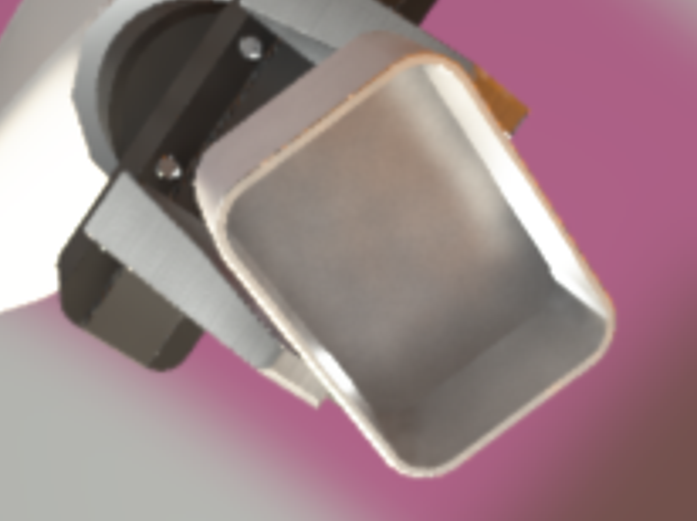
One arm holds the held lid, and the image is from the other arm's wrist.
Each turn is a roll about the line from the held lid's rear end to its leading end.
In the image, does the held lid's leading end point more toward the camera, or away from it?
Toward
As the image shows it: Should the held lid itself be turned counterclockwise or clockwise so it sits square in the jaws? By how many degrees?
Counterclockwise, 17°
